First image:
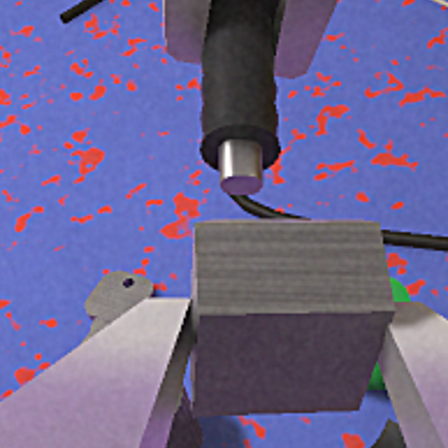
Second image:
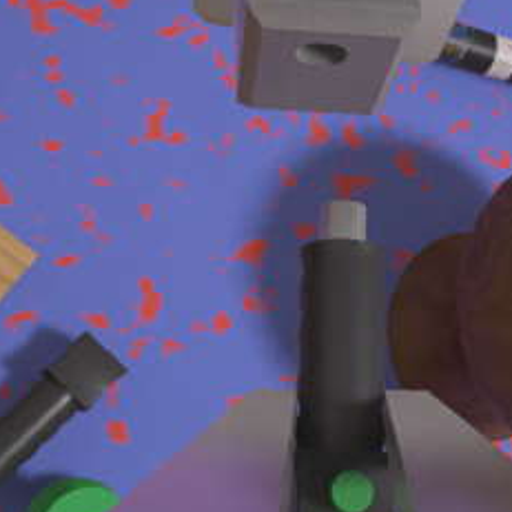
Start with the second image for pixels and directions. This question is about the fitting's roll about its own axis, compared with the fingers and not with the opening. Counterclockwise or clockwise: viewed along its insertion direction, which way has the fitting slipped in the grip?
It has slipped clockwise in the grip.
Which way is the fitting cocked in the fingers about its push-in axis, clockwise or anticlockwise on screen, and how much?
clockwise, 8.5°
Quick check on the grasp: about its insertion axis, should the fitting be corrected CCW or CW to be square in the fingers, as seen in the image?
CCW
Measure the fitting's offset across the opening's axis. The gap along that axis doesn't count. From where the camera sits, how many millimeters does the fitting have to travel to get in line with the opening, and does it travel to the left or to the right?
2.6 mm, to the left
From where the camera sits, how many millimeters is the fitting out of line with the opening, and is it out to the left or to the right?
2.6 mm, to the right
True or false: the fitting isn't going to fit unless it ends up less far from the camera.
True
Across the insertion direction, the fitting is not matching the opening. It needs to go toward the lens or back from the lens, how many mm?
Toward the lens, 11.3 mm.
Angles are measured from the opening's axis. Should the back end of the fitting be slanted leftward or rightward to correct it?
It should be slanted rightward.
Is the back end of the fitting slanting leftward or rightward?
It slants leftward.
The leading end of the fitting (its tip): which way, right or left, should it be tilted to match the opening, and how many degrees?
Left, 2.4°
